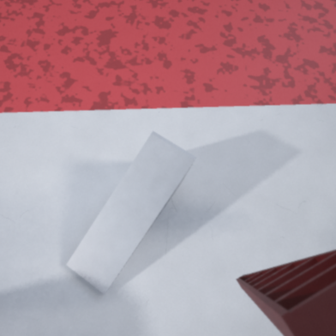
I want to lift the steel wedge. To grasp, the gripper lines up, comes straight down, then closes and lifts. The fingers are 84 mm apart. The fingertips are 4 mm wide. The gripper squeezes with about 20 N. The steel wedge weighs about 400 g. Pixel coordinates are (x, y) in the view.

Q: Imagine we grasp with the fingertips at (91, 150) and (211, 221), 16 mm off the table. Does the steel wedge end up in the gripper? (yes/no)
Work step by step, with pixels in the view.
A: Way in: clear.
The fingers overlap it by 17 mm from their tips.
Width at the pads: 27 mm
Once gripped, the pads press on it head-on.
Weight: about 400 g
Center of mass: (139, 201), 12 mm horizontally from the middle of where it's gripped
The pads can hold that.
Answer: yes
